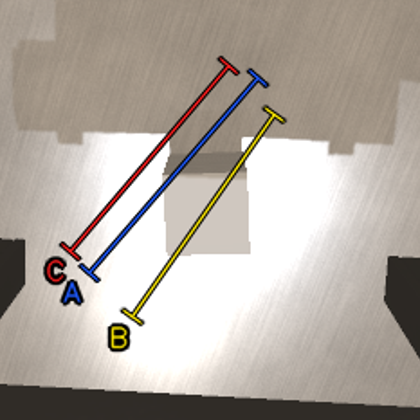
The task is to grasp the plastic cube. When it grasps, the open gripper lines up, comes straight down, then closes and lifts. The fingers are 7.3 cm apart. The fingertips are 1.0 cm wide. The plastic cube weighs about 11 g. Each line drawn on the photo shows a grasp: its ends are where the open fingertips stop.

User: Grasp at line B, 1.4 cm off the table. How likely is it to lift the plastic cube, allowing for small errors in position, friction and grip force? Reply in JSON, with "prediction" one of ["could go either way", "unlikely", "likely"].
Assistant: {"prediction": "likely"}
